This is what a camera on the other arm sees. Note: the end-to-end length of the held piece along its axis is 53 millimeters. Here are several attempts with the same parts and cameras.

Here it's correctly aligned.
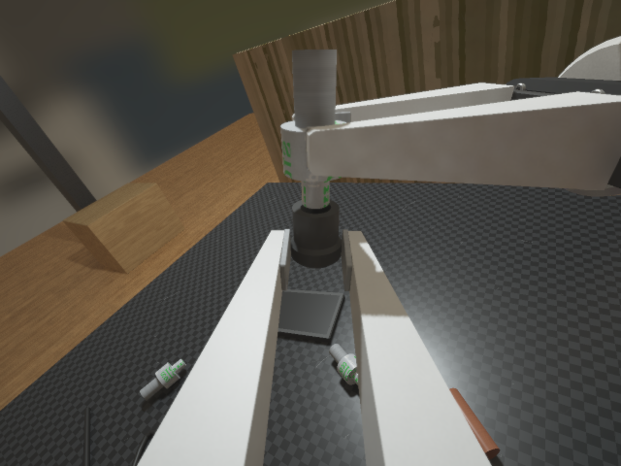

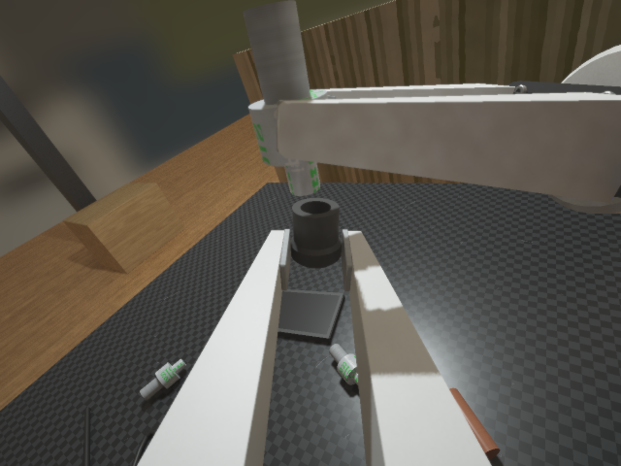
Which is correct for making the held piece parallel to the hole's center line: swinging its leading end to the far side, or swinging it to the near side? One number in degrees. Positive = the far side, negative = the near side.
-3
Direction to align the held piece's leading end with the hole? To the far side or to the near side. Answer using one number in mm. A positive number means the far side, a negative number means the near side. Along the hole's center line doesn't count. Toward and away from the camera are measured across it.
11
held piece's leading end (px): (305, 189)
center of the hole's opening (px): (315, 207)
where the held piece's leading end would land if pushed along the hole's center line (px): (306, 219)
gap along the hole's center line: 12 mm

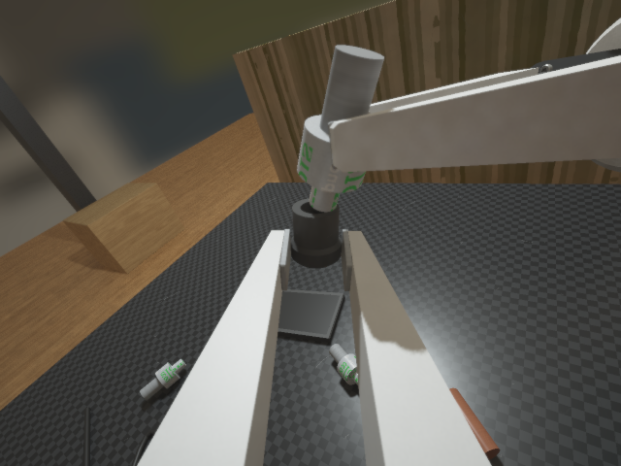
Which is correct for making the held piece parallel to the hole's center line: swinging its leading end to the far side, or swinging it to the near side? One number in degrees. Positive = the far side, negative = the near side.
-11
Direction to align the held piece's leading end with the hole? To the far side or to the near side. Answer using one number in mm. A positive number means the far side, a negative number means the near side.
3
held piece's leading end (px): (322, 203)
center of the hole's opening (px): (315, 207)
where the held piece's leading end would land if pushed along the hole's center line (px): (322, 209)
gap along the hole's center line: 3 mm
